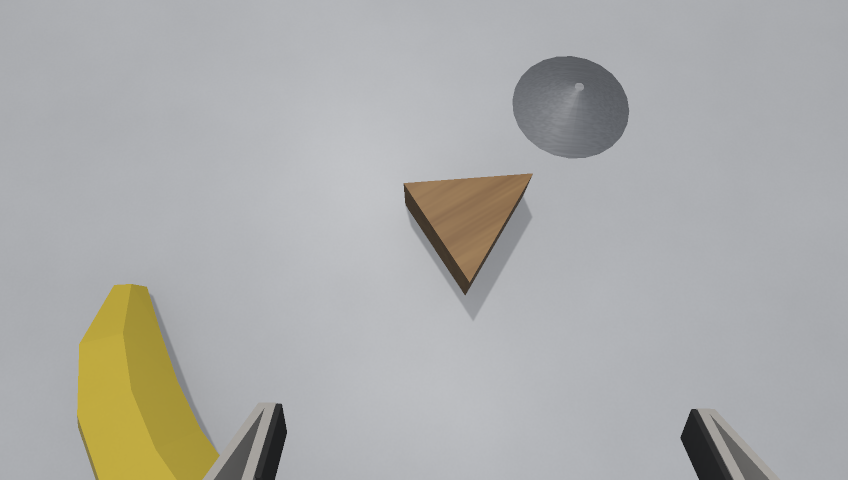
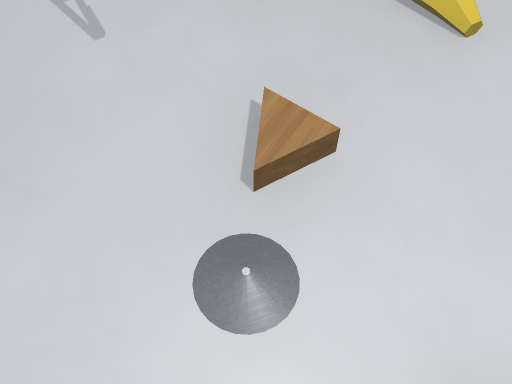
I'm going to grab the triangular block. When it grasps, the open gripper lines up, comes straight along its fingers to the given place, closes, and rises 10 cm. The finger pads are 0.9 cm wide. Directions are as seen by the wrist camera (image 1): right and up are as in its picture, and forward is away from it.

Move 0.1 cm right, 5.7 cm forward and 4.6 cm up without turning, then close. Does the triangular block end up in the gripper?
No

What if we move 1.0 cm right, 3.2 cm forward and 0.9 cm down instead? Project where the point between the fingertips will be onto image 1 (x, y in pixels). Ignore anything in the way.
(509, 414)

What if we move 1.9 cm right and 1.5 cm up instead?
(576, 348)

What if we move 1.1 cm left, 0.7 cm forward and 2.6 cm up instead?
(431, 295)

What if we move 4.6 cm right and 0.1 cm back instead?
(706, 421)

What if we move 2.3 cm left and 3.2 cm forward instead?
(387, 380)
